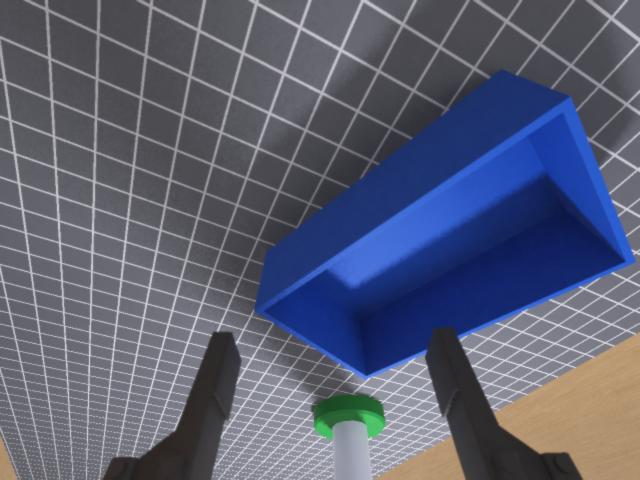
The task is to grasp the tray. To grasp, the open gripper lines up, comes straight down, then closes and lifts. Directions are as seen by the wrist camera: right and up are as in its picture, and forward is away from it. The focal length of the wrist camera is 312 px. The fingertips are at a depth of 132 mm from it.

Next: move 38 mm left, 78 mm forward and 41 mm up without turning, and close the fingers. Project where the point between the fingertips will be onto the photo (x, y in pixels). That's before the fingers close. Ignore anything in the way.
(270, 245)

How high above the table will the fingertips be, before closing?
19 mm

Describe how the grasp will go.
It's held firmly, and lifts cleanly.
